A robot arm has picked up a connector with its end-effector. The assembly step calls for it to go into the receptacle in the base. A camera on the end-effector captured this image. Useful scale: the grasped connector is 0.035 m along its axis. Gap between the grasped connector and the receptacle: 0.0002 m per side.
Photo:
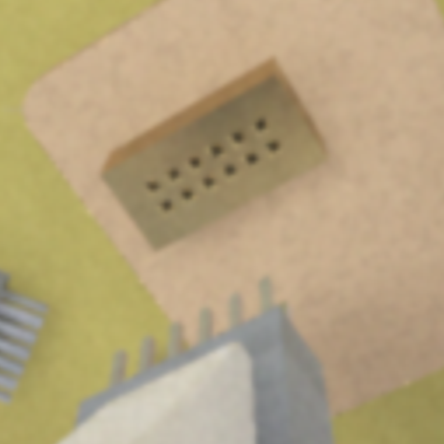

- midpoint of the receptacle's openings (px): (212, 167)
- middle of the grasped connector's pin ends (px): (201, 330)
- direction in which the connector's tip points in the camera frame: [0.02, -0.49, 0.87]
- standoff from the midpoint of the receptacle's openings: 34.9 mm
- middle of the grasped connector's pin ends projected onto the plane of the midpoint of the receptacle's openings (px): (215, 191)
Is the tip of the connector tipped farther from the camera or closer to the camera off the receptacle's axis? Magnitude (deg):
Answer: closer, 5°
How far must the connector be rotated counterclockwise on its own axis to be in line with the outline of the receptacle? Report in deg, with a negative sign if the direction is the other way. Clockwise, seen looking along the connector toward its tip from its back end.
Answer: 0
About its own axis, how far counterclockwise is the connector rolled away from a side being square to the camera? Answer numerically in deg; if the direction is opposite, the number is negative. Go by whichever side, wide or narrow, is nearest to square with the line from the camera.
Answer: 34
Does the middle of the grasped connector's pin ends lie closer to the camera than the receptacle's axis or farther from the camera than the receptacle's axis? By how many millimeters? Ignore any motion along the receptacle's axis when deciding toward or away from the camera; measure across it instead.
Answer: farther, 3.4 mm
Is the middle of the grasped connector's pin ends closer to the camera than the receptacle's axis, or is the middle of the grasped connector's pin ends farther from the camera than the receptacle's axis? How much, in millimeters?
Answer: farther, 3.4 mm
